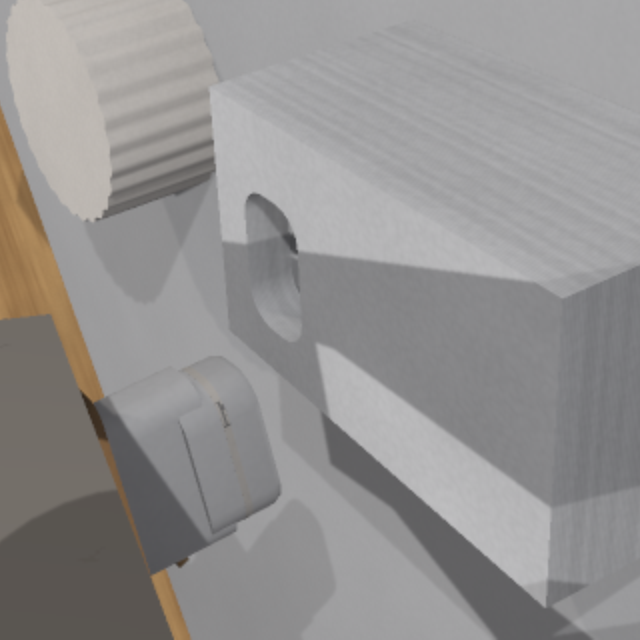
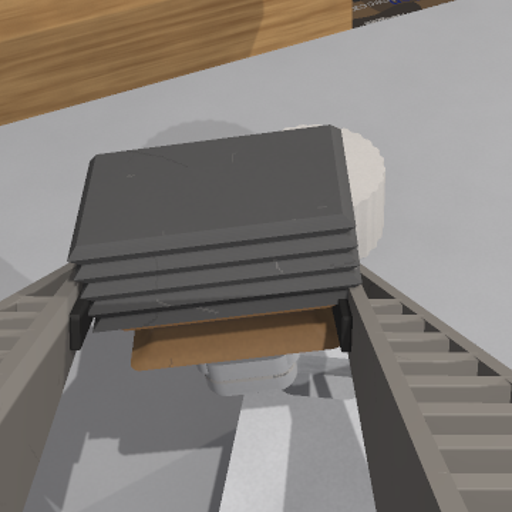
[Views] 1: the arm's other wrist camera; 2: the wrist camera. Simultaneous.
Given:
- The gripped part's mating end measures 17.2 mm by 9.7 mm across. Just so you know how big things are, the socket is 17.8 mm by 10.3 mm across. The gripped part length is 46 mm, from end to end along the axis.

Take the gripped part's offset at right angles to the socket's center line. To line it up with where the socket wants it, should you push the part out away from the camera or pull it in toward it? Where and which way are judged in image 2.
Push out
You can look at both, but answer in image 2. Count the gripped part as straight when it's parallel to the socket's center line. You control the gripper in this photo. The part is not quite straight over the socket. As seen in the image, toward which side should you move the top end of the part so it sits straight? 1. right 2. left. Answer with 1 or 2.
1
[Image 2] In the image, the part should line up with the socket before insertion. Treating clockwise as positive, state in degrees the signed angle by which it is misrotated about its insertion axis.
-10°
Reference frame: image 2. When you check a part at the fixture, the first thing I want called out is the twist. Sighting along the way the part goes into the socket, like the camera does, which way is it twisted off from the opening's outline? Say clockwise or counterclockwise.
counterclockwise
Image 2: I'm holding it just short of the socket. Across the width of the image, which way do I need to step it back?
To the right.
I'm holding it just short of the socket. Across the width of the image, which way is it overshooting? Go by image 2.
To the left.
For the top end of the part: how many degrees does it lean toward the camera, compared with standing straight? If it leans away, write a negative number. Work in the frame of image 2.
-2°
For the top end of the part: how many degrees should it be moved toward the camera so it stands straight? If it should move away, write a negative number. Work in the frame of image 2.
+2°
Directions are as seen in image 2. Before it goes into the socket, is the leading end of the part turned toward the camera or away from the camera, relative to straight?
toward
